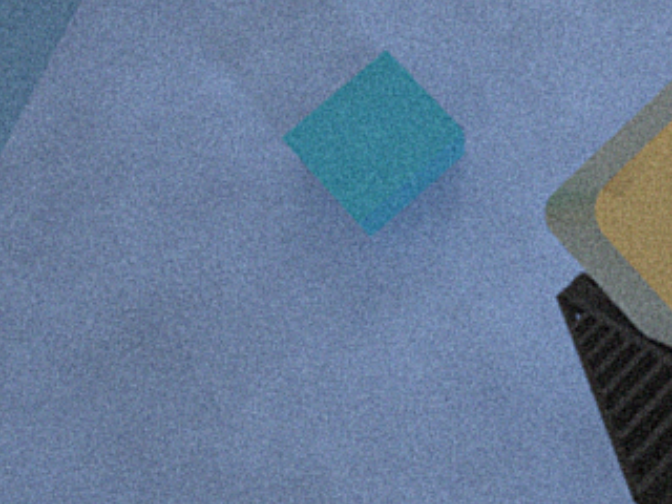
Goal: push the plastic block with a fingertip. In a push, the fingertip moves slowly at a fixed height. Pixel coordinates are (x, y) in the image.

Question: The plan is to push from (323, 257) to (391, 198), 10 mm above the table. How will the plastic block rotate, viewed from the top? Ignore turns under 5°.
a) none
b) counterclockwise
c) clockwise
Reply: b
